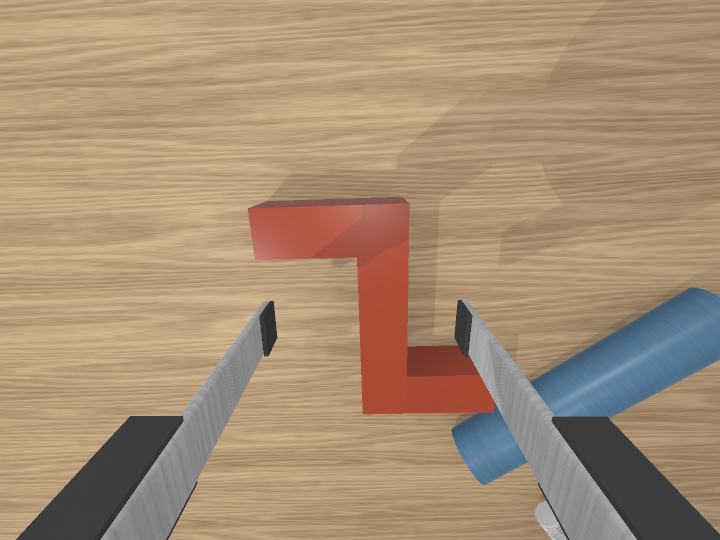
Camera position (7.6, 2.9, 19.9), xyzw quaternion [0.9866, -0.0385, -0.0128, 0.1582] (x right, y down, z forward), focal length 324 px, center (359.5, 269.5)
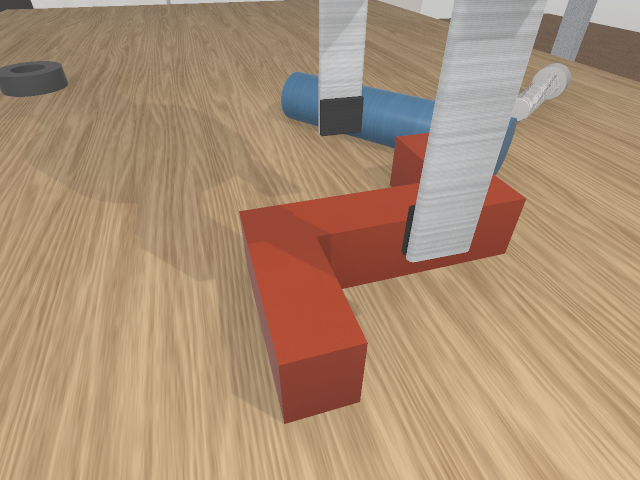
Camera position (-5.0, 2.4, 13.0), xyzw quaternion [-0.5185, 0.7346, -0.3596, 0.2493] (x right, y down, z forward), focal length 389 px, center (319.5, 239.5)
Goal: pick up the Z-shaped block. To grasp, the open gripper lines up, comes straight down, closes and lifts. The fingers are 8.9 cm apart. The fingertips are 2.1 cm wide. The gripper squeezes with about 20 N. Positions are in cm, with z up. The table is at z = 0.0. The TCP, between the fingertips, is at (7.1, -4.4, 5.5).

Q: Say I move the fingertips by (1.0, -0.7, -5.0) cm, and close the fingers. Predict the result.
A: It's held firmly, and lifts cleanly.

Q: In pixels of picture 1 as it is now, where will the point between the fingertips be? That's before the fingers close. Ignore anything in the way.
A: (380, 292)

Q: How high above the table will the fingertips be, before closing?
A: 0.4 cm

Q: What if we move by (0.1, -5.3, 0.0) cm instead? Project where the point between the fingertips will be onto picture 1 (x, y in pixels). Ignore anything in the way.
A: (374, 407)

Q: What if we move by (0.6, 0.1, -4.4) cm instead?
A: (374, 284)
